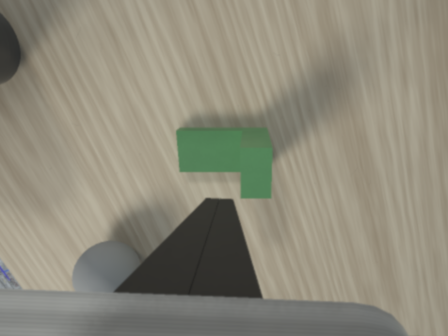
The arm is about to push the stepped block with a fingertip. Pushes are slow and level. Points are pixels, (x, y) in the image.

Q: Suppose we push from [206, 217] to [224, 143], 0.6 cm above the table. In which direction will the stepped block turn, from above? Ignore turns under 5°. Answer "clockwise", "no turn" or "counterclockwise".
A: clockwise
